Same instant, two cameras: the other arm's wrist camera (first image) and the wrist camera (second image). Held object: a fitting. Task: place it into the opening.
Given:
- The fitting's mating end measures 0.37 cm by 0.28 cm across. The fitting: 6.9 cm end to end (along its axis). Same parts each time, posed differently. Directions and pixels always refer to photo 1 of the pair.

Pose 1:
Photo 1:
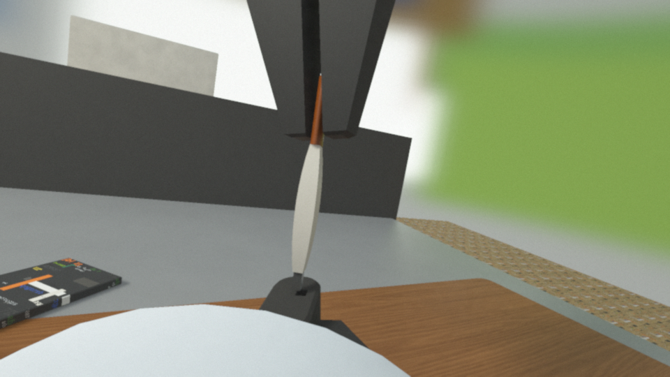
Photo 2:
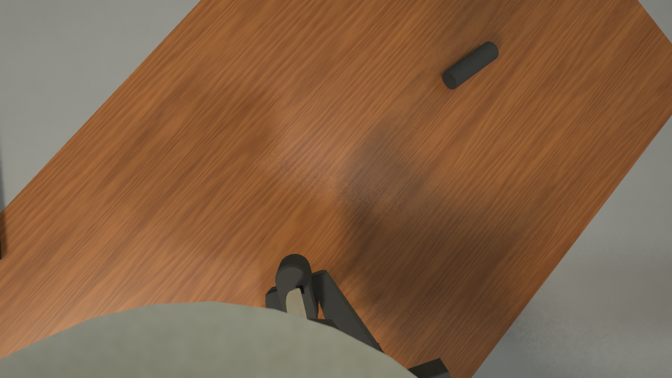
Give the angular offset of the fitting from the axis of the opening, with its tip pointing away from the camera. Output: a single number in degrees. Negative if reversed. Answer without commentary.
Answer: -7

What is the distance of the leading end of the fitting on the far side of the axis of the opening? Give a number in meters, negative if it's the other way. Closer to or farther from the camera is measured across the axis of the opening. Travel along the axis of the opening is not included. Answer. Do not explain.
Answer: 0.0002

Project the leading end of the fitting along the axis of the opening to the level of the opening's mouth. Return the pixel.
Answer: (296, 292)

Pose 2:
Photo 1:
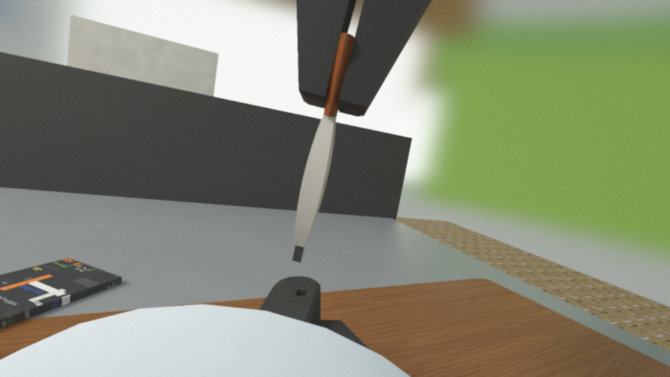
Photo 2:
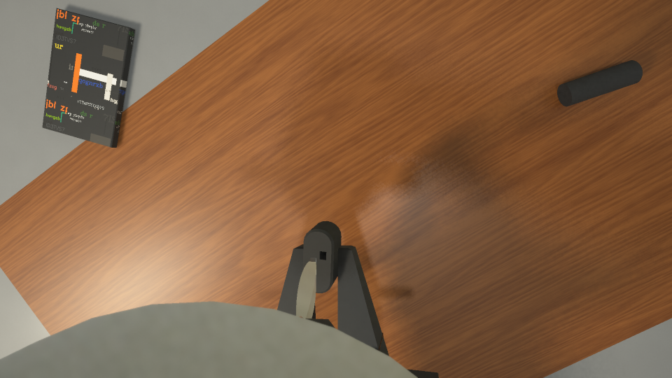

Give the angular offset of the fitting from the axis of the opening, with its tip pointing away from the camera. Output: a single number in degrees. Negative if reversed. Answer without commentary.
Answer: 8

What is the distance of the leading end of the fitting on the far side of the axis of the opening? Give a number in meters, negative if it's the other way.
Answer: 0.0016

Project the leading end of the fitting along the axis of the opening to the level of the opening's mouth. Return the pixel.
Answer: (297, 290)

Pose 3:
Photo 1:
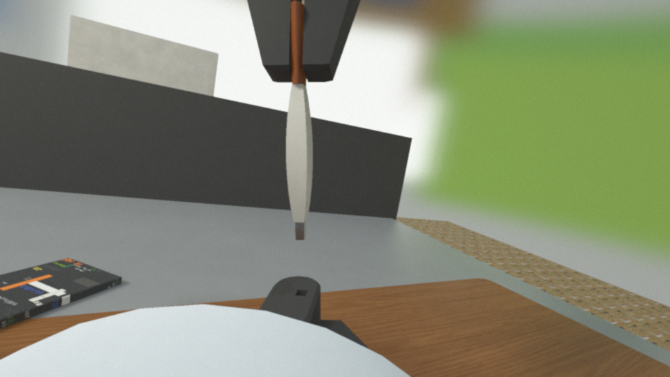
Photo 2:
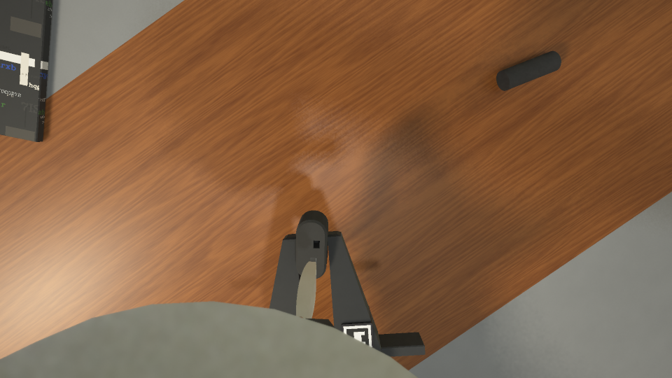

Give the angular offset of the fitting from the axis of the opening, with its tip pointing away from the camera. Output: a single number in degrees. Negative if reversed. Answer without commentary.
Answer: 0

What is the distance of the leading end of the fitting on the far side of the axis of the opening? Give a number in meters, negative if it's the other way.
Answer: 0.0000

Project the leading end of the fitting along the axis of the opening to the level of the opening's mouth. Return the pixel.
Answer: (301, 292)

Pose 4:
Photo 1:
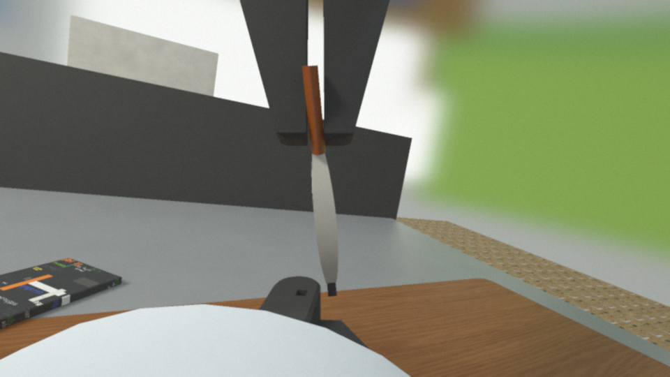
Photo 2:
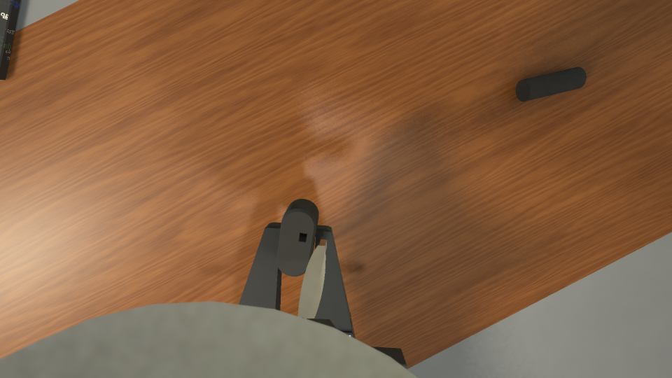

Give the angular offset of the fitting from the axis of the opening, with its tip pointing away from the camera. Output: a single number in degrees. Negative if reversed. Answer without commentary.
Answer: 12

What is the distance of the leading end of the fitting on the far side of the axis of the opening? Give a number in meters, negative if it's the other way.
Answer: -0.0020

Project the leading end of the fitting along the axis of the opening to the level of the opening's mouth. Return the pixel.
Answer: (332, 294)

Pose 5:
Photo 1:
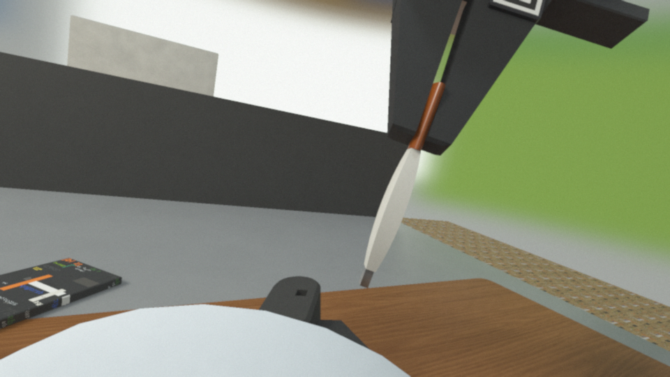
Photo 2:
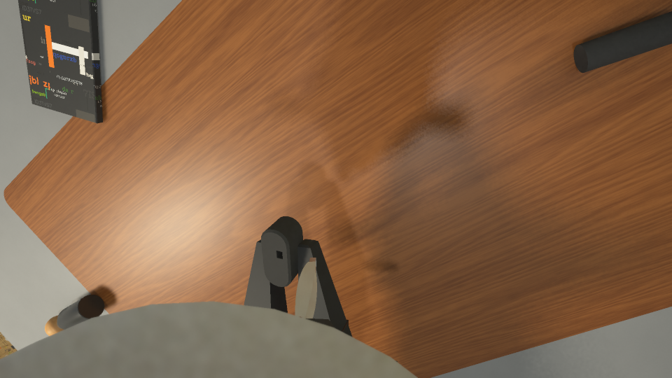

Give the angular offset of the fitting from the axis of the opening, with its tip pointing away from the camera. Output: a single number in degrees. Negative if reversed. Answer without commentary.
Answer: -6

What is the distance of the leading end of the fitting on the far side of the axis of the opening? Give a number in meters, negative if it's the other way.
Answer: 0.0008

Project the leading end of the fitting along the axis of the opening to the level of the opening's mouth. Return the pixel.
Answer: (363, 291)
